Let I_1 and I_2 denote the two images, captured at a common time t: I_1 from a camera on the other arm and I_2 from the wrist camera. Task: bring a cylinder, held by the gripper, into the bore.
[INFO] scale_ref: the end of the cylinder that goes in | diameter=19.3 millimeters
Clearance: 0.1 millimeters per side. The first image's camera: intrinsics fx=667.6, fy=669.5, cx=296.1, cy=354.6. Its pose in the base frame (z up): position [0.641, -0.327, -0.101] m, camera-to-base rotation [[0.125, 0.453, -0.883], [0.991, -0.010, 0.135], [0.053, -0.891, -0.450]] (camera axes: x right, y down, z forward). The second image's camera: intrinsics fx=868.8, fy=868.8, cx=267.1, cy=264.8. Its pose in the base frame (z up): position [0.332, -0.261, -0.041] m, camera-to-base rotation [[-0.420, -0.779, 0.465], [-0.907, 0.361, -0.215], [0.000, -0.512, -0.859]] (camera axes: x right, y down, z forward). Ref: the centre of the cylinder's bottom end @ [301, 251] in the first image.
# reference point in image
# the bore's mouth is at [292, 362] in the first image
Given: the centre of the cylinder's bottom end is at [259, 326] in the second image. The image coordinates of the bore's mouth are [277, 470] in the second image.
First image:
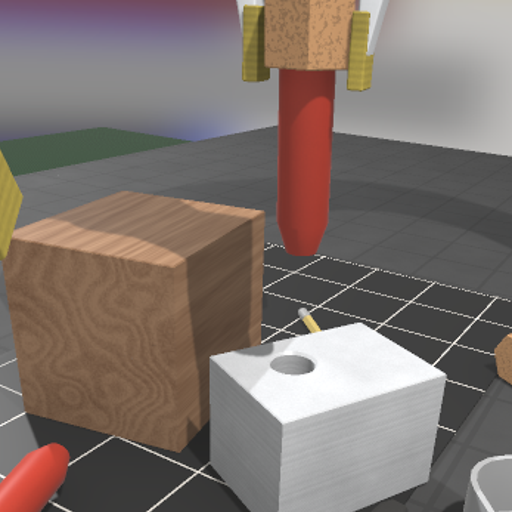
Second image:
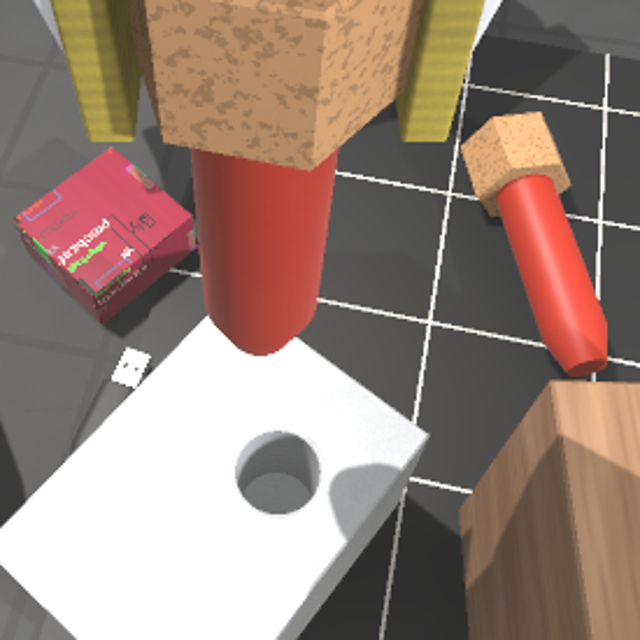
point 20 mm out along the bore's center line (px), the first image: [295, 320]
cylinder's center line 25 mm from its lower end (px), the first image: [303, 185]
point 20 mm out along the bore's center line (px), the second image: [278, 440]
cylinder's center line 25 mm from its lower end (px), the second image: [261, 251]
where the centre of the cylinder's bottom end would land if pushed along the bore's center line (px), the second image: [261, 430]
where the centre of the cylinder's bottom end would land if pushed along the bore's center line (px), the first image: [294, 373]
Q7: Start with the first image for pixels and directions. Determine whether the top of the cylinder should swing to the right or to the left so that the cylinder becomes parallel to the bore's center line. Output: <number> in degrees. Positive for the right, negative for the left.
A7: 1
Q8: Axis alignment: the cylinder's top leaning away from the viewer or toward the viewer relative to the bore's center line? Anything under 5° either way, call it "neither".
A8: neither
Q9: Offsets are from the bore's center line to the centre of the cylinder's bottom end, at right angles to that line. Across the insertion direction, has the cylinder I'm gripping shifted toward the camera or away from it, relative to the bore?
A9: It has shifted toward the camera.
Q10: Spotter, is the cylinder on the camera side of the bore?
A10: Yes
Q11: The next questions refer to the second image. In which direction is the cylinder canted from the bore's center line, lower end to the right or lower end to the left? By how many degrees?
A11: 1° left
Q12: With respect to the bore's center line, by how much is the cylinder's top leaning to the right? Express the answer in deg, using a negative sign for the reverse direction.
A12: 1
